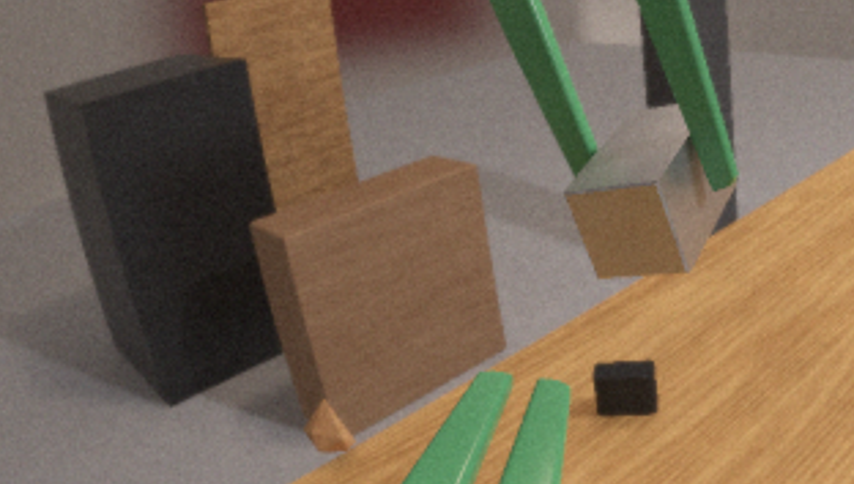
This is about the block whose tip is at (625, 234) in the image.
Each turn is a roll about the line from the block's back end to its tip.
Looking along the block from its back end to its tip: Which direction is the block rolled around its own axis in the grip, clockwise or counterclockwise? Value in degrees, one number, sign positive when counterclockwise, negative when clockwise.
12
